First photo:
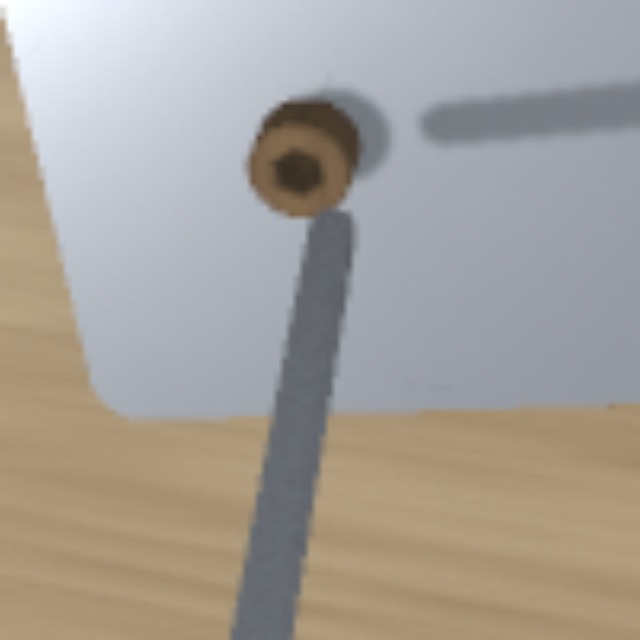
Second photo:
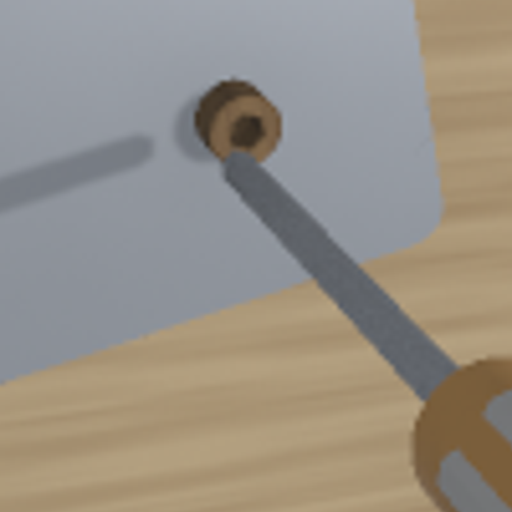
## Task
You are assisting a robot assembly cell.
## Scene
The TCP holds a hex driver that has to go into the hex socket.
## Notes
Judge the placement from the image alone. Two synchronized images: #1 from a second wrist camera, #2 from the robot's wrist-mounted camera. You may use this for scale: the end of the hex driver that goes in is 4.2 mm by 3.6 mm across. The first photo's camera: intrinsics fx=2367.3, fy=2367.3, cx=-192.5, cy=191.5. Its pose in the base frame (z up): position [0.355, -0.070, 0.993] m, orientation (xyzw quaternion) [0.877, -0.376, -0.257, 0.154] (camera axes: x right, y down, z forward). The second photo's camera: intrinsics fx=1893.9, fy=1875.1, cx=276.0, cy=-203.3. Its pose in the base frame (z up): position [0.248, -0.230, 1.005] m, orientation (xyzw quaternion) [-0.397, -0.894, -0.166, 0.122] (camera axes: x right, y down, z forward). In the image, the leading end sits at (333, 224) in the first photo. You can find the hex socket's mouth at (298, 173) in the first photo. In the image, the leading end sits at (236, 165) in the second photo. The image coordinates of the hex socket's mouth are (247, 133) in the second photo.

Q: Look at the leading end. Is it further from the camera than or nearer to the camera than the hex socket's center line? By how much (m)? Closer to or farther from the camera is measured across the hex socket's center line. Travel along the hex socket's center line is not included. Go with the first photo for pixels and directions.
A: Nearer, 0.001 m

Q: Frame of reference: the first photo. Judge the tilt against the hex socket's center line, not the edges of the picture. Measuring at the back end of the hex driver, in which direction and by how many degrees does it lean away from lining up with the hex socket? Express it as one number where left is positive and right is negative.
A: -4.4°

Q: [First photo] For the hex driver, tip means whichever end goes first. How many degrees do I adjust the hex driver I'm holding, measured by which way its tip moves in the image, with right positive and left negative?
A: 4.4°

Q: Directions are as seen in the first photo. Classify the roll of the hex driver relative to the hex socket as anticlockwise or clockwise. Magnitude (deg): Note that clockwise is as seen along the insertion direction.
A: Can't tell exactly from this view: probably between 17.0 degrees clockwise and 19.0 degrees anticlockwise. A closer look or another angle would help.

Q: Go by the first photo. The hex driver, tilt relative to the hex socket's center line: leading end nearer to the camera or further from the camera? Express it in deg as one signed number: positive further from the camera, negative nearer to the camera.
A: -4.1

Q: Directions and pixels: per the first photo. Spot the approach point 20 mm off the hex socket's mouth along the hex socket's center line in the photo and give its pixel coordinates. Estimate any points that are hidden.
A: (258, 284)

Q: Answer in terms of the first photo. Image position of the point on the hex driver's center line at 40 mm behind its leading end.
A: (280, 529)

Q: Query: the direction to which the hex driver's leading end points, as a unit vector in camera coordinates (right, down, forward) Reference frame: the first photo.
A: [0.27, -0.54, 0.79]

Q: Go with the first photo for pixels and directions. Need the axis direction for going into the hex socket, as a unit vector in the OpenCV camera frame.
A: [0.33, -0.46, 0.82]

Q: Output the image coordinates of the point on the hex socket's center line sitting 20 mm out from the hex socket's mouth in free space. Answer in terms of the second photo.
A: (307, 198)

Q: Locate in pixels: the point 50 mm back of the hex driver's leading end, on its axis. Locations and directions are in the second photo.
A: (390, 330)

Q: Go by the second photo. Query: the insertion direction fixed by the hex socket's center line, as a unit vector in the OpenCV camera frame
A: [-0.35, -0.20, 0.92]

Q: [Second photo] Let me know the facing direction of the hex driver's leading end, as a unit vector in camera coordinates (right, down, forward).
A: [-0.30, -0.11, 0.95]

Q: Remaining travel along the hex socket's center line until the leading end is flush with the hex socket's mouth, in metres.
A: 0.009 m

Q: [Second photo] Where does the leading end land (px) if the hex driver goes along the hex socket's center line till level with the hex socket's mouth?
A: (211, 137)

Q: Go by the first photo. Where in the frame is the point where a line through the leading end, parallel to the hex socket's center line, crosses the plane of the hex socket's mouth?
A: (348, 177)
